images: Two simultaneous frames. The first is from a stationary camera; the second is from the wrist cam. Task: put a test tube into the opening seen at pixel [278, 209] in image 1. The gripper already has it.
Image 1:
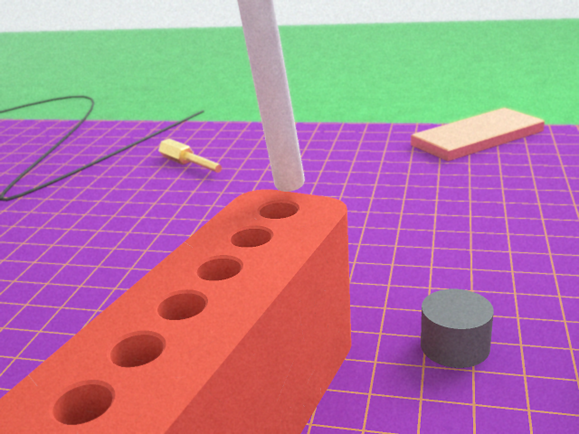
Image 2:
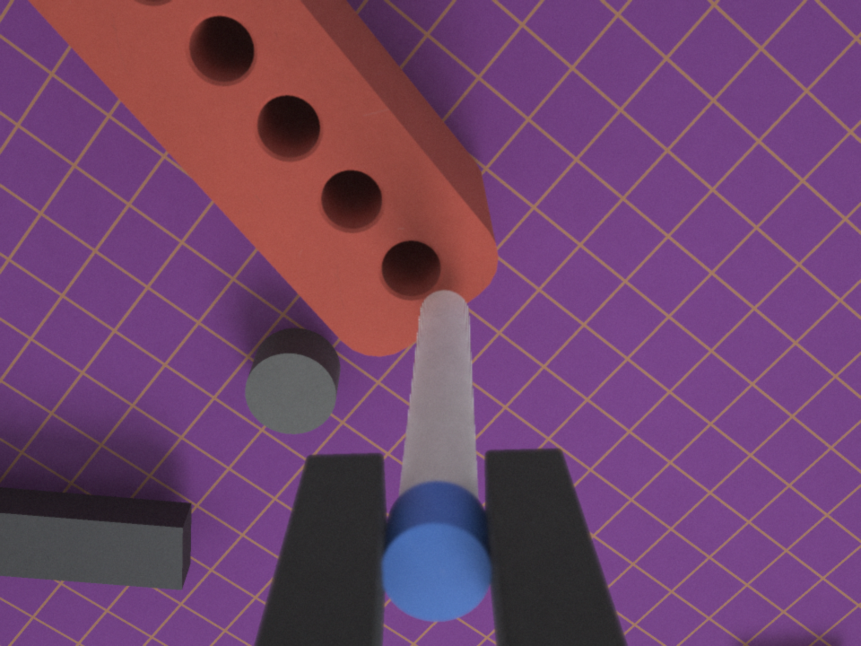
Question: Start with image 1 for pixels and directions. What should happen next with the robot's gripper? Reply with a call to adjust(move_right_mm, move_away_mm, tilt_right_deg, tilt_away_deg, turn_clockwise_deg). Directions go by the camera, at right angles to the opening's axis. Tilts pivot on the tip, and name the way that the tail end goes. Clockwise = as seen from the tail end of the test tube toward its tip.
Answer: adjust(-4.3, -9.3, 6, 5, 0)
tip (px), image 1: [290, 184]
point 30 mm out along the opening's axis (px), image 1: [270, 117]
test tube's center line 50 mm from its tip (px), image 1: [261, 32]
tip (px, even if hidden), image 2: [444, 312]
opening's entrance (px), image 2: [411, 269]
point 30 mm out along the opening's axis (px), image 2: [410, 330]
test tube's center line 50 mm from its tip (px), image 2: [441, 401]
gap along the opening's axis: 4 mm
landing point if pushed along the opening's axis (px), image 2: [444, 305]
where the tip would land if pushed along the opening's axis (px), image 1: [290, 195]
